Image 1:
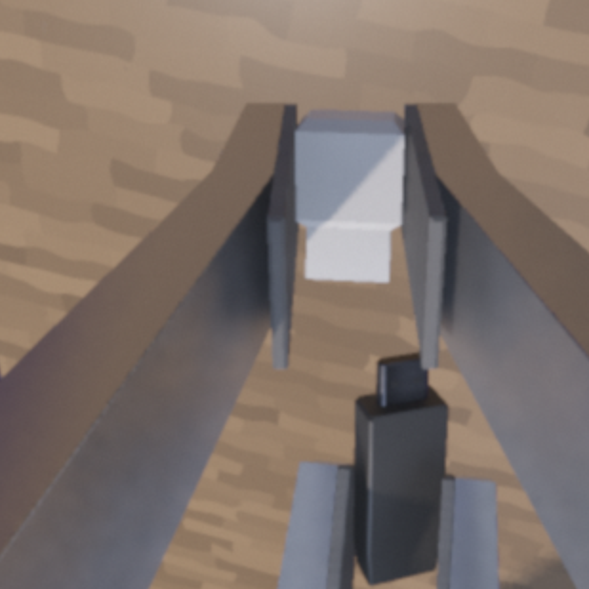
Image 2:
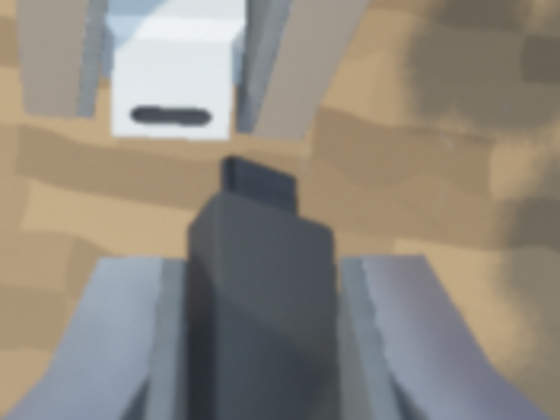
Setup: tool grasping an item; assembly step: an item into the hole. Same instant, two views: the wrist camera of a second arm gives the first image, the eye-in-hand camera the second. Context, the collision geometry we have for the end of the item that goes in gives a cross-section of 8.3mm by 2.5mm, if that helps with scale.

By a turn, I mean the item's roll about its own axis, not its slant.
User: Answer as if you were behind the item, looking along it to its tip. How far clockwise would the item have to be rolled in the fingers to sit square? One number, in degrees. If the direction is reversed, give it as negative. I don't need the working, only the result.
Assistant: -28
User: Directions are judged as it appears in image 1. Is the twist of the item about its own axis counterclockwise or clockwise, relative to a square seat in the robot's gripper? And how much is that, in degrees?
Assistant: 28° counterclockwise
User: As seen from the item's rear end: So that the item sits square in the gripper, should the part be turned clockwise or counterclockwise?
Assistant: counterclockwise
